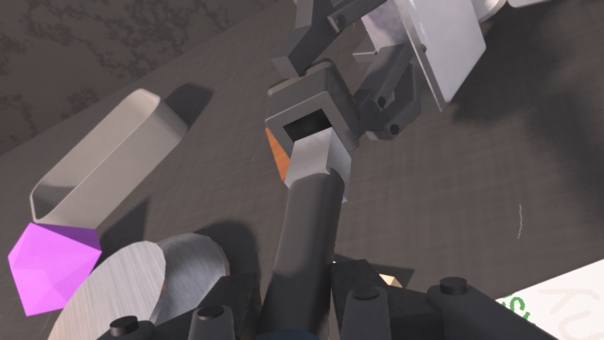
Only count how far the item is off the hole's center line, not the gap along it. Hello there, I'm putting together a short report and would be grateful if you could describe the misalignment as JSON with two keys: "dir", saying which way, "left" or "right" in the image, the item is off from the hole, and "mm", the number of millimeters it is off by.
{"dir": "right", "mm": 3.8}

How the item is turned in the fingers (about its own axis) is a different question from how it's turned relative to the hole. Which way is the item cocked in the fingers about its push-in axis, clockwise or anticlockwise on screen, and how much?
anticlockwise, 24°

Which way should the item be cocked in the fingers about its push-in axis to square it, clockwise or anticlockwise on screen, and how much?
clockwise, 24°

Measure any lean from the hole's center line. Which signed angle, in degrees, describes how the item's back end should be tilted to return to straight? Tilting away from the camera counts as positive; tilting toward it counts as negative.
-3°

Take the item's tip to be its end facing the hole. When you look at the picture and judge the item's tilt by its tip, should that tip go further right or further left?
The tip should go further left.

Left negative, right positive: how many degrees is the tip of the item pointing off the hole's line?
5°

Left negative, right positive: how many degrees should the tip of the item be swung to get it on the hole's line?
-5°

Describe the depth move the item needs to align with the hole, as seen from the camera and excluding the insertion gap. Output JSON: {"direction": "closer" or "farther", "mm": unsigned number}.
{"direction": "farther", "mm": 2.3}
